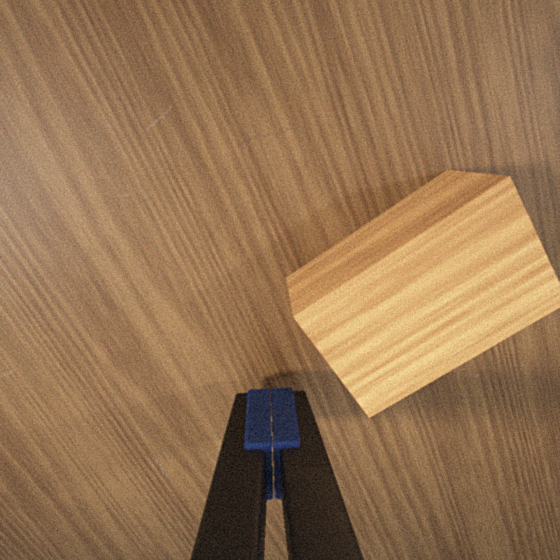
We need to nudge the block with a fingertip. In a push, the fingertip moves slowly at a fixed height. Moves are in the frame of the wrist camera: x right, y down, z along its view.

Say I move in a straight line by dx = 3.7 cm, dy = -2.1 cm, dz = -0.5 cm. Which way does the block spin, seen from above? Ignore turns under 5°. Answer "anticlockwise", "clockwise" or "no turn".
anticlockwise

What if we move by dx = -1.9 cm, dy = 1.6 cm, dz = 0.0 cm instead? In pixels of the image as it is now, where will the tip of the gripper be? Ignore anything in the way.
(211, 462)
